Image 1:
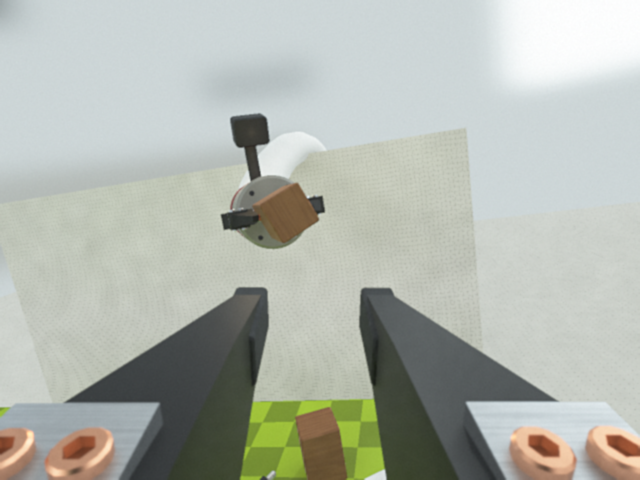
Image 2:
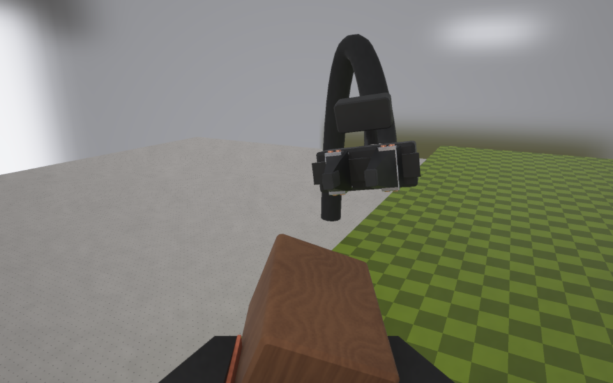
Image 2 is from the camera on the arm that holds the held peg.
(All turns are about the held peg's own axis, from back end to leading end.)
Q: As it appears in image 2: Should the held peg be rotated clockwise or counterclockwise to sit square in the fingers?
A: counterclockwise
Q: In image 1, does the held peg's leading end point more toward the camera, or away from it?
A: toward
